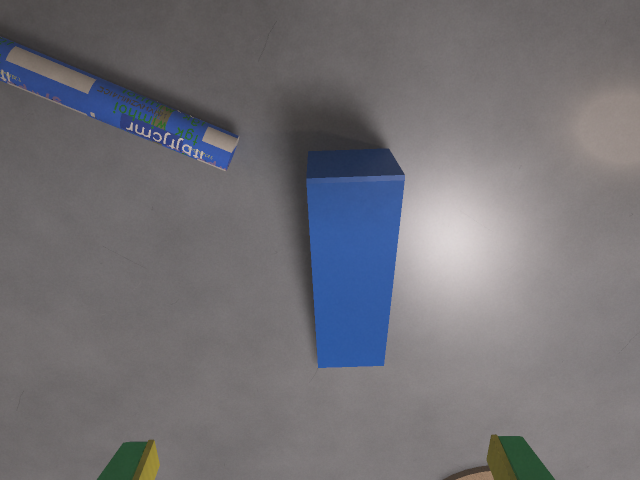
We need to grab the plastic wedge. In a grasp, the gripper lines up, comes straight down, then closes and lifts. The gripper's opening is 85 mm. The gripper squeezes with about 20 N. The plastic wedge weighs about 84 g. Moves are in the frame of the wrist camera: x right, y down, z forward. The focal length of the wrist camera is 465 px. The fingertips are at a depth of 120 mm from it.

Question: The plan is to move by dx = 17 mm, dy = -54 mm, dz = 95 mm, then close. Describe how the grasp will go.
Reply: It's held firmly, and lifts cleanly.

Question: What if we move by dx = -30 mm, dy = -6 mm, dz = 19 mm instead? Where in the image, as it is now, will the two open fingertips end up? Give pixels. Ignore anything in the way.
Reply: (78, 401) and (364, 397)

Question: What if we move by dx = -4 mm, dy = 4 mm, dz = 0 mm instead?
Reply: (141, 465) and (472, 460)

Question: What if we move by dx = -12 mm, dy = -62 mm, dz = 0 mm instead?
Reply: (111, 209) and (441, 204)

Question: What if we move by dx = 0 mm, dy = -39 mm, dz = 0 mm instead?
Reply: (157, 299) and (488, 294)

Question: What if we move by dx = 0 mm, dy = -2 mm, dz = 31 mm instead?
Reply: (191, 403) and (453, 399)
